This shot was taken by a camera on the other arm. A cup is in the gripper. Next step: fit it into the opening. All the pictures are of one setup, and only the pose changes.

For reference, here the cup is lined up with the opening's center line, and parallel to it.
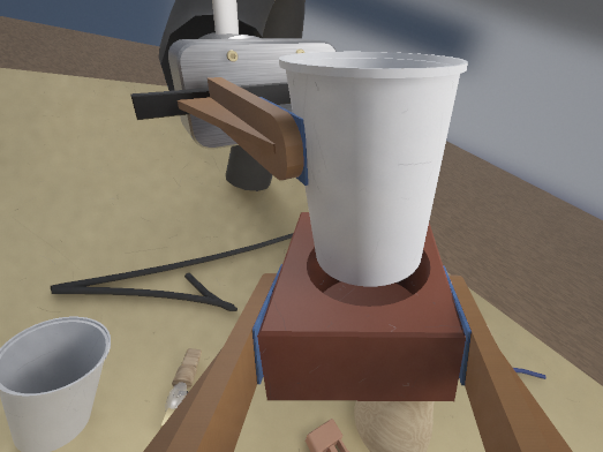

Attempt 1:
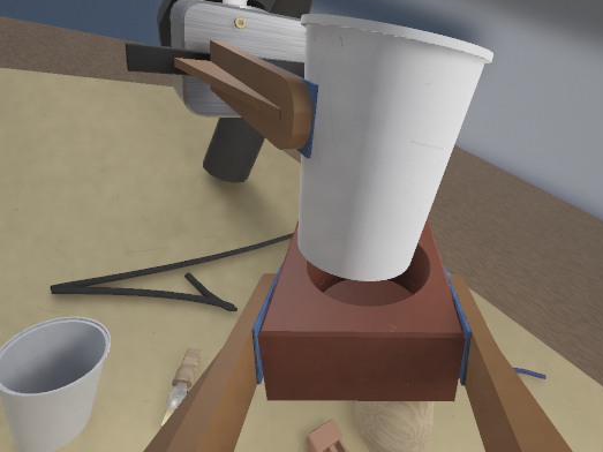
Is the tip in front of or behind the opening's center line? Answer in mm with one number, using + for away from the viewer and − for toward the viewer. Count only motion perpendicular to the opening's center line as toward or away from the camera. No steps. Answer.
-8
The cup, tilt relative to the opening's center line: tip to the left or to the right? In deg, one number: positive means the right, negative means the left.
-10
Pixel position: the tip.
(355, 246)
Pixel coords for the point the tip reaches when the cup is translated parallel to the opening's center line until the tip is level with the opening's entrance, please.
(354, 273)
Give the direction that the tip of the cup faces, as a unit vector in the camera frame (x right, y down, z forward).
[-0.19, 0.94, 0.30]

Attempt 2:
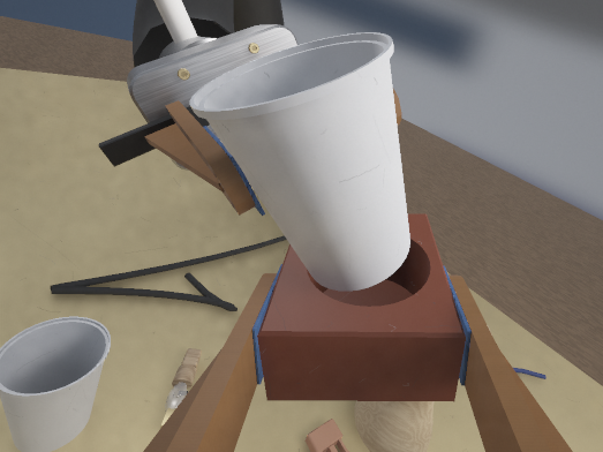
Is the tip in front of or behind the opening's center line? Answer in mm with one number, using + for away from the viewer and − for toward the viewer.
-1
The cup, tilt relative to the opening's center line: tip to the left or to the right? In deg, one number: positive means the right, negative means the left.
15
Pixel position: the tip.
(358, 246)
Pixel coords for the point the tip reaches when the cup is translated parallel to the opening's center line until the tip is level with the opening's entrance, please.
(357, 261)
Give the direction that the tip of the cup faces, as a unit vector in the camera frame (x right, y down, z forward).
[0.24, 0.81, 0.53]

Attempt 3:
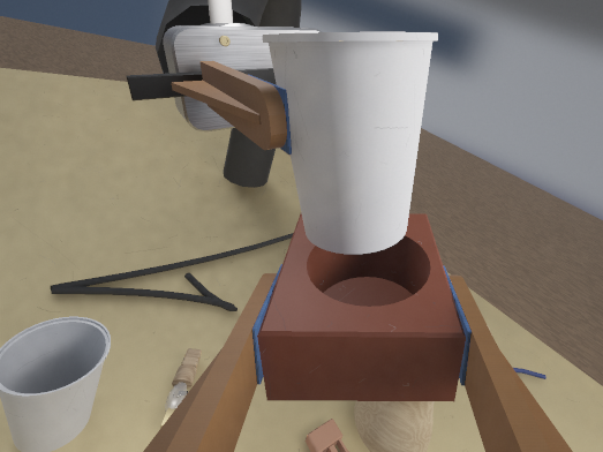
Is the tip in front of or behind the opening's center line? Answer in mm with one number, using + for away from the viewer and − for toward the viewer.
7
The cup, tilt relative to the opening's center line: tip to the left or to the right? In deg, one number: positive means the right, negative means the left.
2
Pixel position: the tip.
(356, 225)
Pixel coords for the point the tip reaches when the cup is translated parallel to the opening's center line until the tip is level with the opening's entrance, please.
(356, 248)
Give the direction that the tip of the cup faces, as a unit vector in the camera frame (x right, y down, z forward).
[0.01, 0.93, 0.36]

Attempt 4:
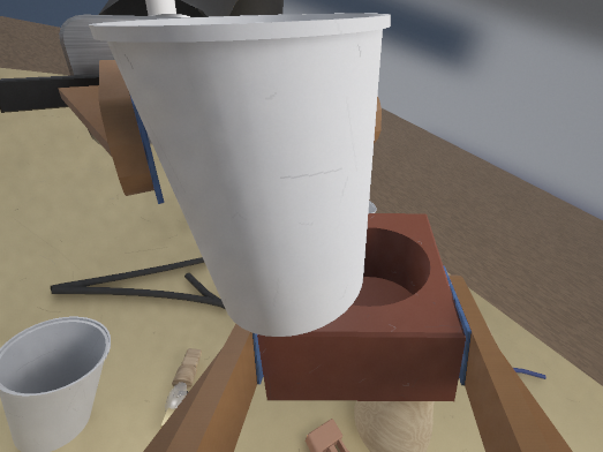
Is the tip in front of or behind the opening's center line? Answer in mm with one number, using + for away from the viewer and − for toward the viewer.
-25
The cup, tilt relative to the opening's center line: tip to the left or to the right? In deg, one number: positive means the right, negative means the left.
3
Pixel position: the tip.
(295, 278)
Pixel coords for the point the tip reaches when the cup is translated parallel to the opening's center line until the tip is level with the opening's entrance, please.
(298, 316)
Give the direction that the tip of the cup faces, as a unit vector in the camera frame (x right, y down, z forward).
[0.02, 0.90, 0.44]
